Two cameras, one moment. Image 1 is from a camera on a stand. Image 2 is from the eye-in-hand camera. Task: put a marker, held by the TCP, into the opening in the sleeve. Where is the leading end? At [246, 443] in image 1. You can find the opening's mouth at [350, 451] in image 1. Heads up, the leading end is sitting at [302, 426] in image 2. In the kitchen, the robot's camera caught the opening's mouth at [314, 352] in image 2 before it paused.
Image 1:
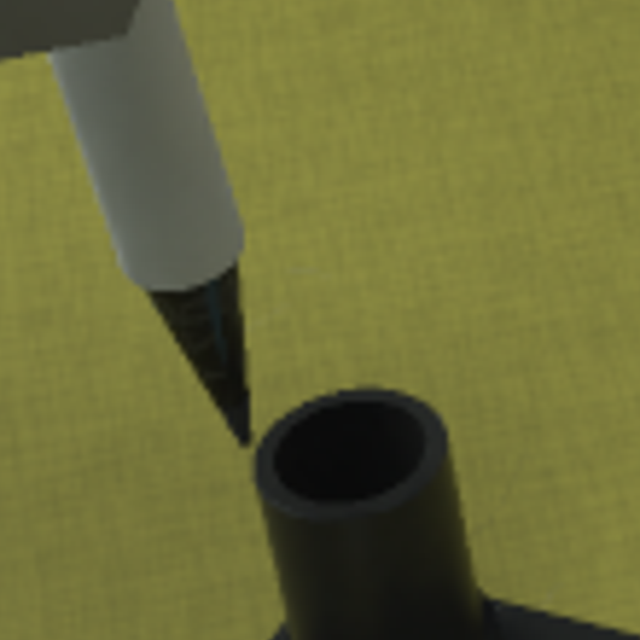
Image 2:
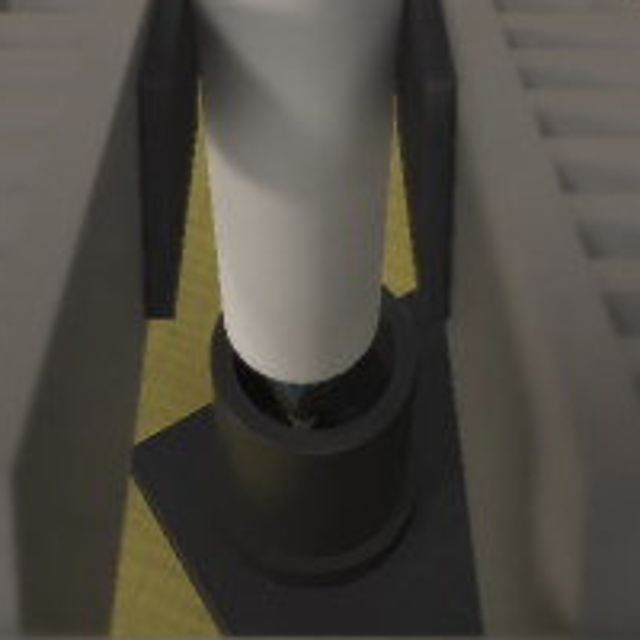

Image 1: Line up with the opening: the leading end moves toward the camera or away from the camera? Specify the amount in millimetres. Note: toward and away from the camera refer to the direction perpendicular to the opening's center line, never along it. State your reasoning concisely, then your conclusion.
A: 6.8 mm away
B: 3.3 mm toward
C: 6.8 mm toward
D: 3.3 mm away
Image 1: leading end at [246, 443], opening at [350, 451]
Image 2: leading end at [302, 426], opening at [314, 352]
Let g be the gap along the axis, d the offset away from image 1's camera, and s the offset to the right in image 1
s ≈ -13.1 mm
In image 1 it looks 4.1 mm out along the axis: 0.75 g + 0.66 d + 0.01 s = 4.1
In image 2 it looks -1.2 mm across the axis (right is positive): -0.94 d + 0.33 s = -1.2
Solving: g = 8.6 mm, d = -3.3 mm
Answer: D
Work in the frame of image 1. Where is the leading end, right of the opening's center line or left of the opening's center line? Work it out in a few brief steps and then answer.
Leading end at [246, 443], opening at [350, 451]
Gap along the axis ≈ 8.7 mm
Pushed straight in, it lands at [257, 489]
Its miss has a component of 99.1 px left
Scale that way ≈ 7.58 px/mm
Offset = 99.1 / 7.58 = 13.1 mm
Answer: left
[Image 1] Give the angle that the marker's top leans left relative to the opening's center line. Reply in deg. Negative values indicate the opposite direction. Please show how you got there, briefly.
Leading end at [246, 443]
50 mm back along its center line: [154, 162]
If it were straight, that would be at [178, 153]
The difference has a component of 24.6 px left
At about 8.22 px/mm, that's 24.6 / 8.22 = 3.0 mm
Its top leans asin(3.0 / 50) = 3° that way, so its leading end points right
Answer: 3
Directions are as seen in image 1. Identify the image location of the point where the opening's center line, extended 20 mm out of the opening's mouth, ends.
[326, 342]
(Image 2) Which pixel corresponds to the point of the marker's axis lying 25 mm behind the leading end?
[301, 346]
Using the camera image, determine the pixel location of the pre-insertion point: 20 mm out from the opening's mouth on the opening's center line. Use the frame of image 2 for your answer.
[315, 279]
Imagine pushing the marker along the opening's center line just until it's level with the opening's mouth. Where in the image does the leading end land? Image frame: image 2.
[302, 454]
